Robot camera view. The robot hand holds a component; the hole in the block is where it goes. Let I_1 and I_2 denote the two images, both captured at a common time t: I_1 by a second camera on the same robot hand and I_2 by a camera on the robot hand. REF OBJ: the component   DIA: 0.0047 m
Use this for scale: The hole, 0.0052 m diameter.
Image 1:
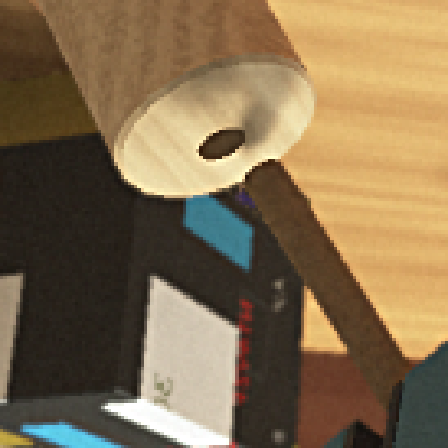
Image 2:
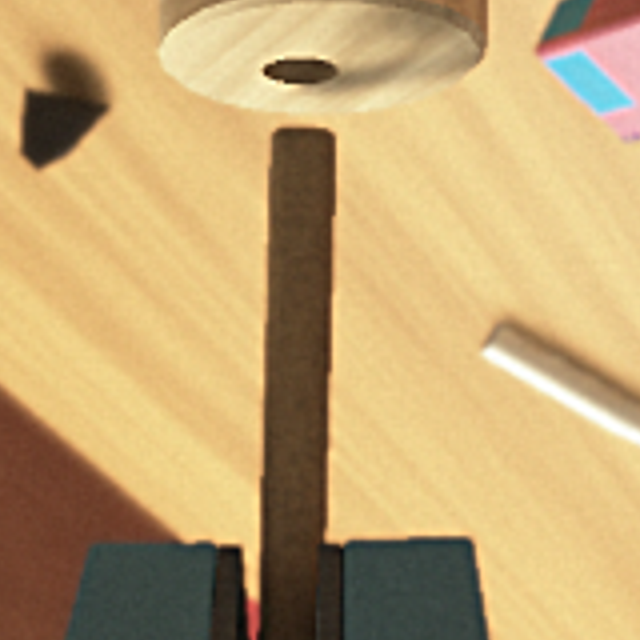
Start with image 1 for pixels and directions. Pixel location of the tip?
(260, 169)
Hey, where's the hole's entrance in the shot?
(222, 144)
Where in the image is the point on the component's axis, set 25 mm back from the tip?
(383, 365)
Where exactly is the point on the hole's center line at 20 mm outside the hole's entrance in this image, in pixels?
(303, 297)
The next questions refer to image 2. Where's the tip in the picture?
(303, 129)
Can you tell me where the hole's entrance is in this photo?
(300, 71)
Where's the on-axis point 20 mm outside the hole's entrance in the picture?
(302, 360)
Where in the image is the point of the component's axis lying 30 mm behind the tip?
(292, 558)
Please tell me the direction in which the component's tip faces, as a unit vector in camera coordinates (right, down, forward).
[0.03, -1.00, 0.01]
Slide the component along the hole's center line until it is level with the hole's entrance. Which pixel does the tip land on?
(303, 91)
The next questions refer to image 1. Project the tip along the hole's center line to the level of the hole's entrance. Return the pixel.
(249, 149)
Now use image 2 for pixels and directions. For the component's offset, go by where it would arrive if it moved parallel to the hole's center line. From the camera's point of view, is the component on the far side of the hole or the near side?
The far side
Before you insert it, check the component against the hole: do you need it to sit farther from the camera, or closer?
Closer
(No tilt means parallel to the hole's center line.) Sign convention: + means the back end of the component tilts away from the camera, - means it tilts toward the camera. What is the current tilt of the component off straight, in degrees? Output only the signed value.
+11
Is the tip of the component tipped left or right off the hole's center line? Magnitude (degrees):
right, 2 degrees
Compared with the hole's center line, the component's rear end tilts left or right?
left
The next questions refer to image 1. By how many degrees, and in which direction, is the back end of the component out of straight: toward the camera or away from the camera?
10°, away from the camera
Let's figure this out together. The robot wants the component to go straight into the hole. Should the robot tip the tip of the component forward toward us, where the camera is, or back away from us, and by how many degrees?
Back away from us, 10 degrees.
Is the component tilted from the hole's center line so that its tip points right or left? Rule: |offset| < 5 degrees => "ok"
ok
